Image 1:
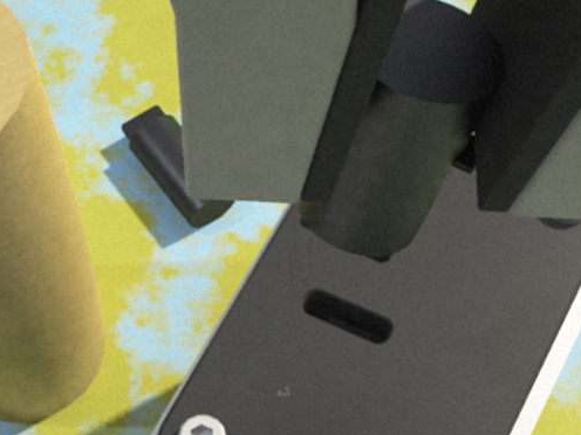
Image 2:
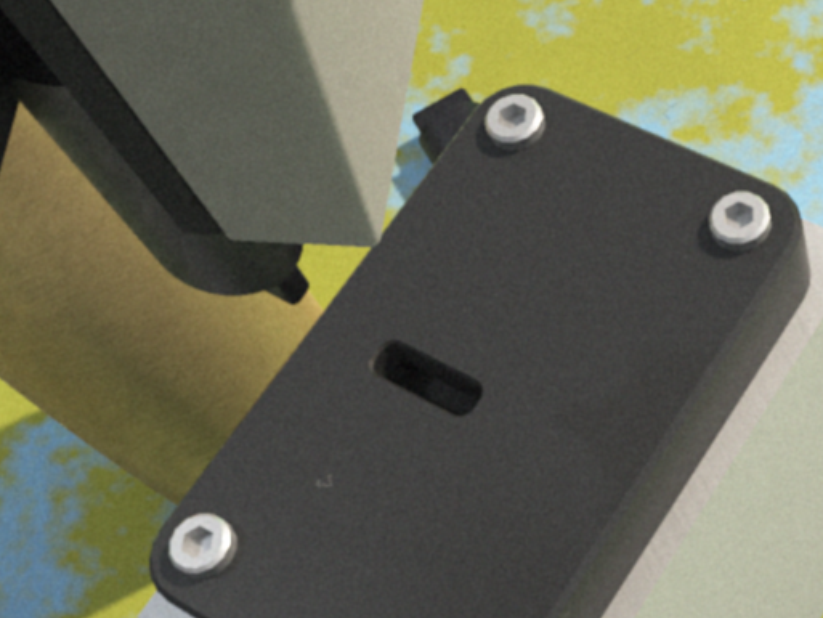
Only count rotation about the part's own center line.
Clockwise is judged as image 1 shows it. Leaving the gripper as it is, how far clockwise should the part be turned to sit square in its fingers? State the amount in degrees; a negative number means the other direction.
-25
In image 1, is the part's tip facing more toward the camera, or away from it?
away
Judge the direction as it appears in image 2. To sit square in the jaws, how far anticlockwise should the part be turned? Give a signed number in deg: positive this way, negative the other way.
25
